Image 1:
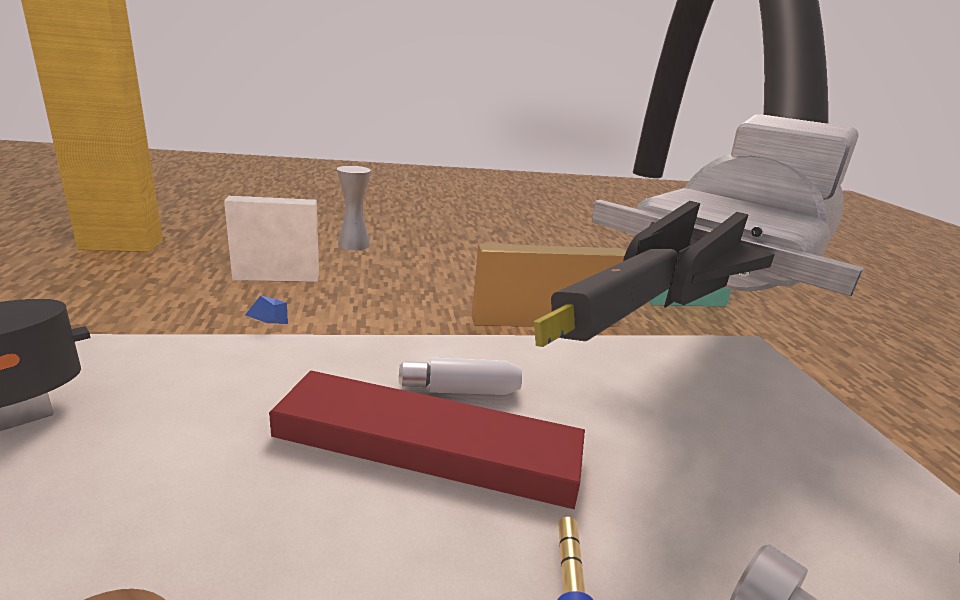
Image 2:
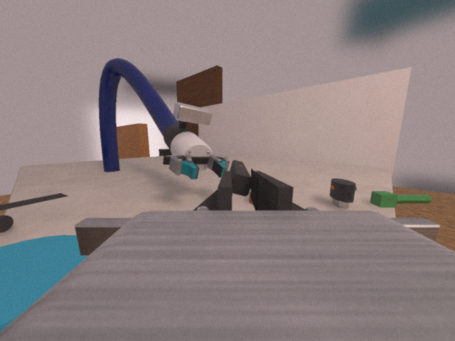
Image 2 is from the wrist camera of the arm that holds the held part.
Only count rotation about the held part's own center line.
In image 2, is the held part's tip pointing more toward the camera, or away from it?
away
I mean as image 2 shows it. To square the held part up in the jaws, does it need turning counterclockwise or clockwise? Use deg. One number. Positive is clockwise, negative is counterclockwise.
-15
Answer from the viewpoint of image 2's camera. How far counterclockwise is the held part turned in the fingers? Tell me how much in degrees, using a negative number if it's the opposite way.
-15
